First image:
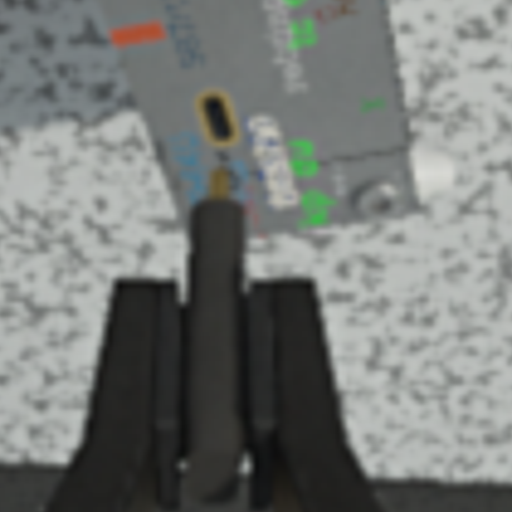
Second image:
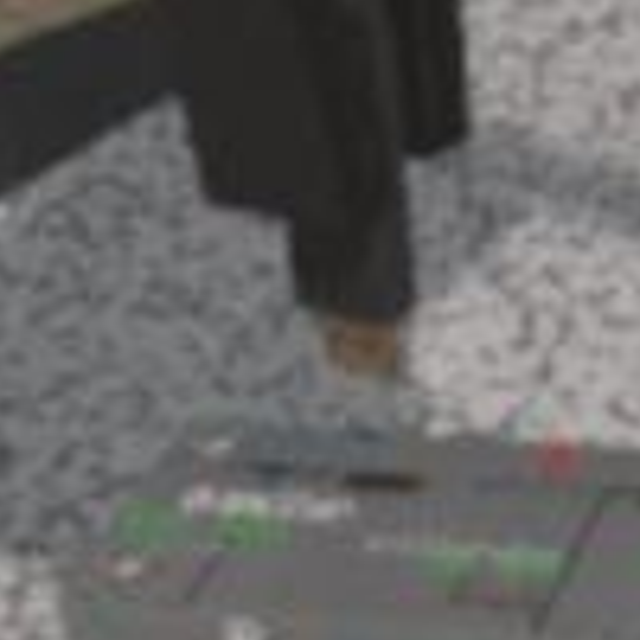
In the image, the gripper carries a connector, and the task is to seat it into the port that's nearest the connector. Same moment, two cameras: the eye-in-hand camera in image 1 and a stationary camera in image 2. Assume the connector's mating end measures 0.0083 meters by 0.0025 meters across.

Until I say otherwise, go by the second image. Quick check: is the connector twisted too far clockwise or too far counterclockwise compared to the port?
clockwise
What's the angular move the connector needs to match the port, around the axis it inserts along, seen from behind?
13 degrees counterclockwise
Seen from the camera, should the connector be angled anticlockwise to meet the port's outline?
Yes
